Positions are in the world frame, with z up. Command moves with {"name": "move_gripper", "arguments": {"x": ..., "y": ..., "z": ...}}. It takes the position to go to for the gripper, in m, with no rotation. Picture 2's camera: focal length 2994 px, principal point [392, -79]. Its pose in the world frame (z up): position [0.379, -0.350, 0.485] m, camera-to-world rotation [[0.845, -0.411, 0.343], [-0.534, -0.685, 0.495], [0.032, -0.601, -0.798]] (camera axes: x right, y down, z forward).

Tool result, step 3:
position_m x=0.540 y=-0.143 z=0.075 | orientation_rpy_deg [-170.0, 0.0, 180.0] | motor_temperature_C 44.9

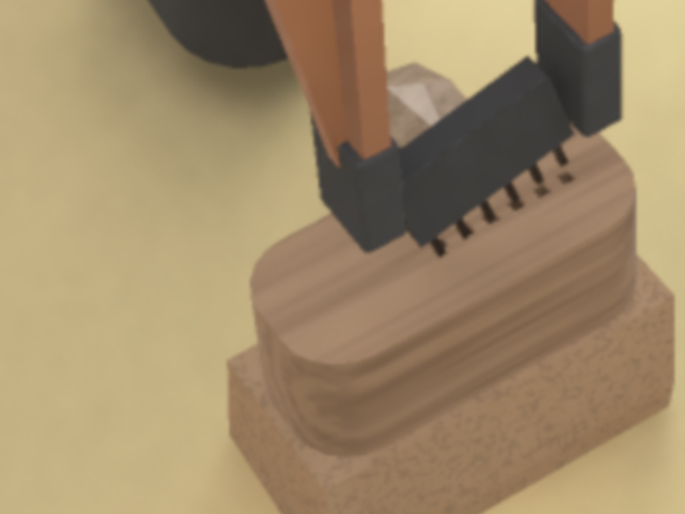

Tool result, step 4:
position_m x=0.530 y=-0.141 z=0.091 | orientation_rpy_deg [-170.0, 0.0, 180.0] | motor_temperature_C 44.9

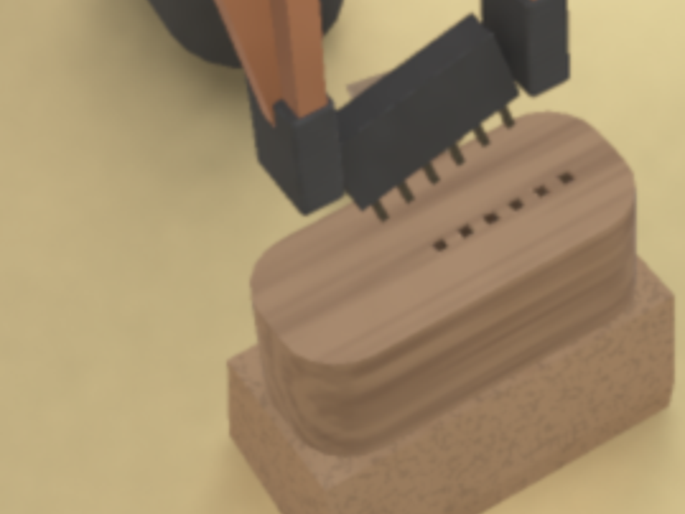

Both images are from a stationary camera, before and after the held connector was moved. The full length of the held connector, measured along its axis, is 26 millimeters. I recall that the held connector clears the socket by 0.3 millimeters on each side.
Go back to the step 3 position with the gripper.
{"name": "move_gripper", "arguments": {"x": 0.540, "y": -0.143, "z": 0.075}}
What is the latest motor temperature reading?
44.9 C
